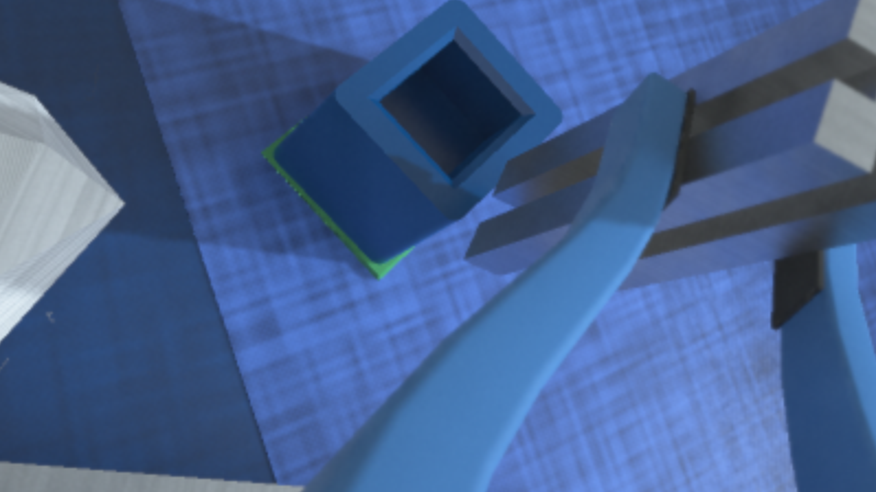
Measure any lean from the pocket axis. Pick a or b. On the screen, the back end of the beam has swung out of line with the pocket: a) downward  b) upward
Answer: a
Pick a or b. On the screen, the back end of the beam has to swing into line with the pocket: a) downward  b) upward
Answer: b
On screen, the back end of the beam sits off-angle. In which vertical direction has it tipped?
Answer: Down
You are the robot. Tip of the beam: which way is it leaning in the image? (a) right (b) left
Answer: a
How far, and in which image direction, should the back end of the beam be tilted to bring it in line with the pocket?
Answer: 4° to the right
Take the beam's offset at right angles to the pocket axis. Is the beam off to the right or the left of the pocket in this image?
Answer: The right
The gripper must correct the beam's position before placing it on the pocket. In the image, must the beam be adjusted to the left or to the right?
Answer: To the left
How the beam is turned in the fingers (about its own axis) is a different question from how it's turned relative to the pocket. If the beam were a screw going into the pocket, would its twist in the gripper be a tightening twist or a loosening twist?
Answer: It would be a loosening twist of 6 degrees.
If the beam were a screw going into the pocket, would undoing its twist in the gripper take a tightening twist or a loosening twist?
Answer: It would take a tightening twist of 6 degrees.
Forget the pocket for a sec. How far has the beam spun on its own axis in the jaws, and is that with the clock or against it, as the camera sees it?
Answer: 6 degrees against the clock
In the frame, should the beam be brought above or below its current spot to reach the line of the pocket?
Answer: Above
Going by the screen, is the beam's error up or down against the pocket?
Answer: The error is down on the screen.
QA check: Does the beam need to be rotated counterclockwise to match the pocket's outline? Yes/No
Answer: No
